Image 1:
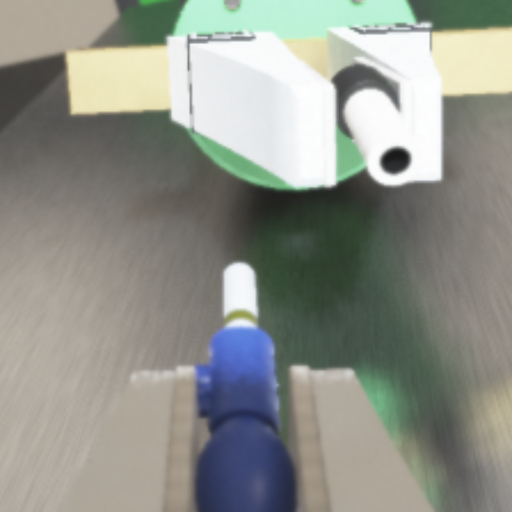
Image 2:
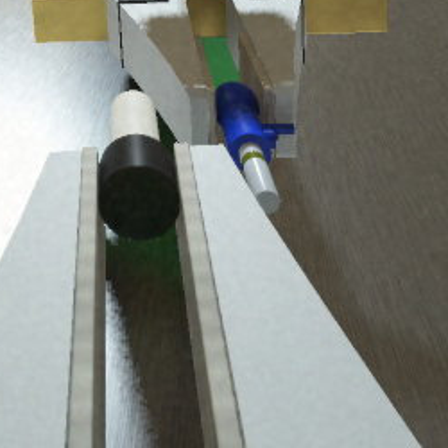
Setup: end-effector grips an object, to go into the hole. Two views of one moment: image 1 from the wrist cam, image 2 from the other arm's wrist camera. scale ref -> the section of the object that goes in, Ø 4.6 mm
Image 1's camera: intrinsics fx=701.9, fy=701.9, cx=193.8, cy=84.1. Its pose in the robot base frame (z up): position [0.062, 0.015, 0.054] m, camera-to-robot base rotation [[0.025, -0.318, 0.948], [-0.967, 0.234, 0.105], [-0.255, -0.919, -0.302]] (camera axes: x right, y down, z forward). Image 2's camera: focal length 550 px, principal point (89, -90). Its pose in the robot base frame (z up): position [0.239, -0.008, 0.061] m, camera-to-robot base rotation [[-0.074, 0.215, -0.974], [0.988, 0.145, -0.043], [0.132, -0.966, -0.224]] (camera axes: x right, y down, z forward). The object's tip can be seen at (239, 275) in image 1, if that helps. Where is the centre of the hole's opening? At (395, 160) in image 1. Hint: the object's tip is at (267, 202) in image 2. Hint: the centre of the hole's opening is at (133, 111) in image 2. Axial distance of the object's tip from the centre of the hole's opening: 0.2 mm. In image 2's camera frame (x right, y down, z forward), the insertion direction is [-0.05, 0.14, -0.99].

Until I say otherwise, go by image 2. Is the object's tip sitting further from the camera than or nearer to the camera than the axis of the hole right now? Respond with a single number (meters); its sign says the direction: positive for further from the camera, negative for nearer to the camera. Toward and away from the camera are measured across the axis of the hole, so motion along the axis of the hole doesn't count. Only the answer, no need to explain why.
+0.0223

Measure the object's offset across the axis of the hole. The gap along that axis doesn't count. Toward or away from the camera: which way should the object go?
Toward the camera

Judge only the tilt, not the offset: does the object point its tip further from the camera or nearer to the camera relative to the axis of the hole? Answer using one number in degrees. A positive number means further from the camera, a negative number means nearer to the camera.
-1

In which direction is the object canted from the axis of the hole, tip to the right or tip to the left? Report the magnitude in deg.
3° left
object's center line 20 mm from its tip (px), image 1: (242, 378)
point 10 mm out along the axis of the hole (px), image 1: (417, 198)
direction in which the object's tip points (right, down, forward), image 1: [0.04, -0.39, 0.92]
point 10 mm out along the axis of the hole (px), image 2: (131, 85)
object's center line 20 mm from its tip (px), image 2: (246, 140)
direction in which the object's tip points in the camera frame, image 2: [-0.10, 0.14, -0.99]
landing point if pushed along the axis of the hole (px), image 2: (267, 203)
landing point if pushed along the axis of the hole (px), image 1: (239, 274)

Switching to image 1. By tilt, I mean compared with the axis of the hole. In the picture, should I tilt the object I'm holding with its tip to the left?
Yes

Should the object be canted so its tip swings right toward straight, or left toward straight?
Left
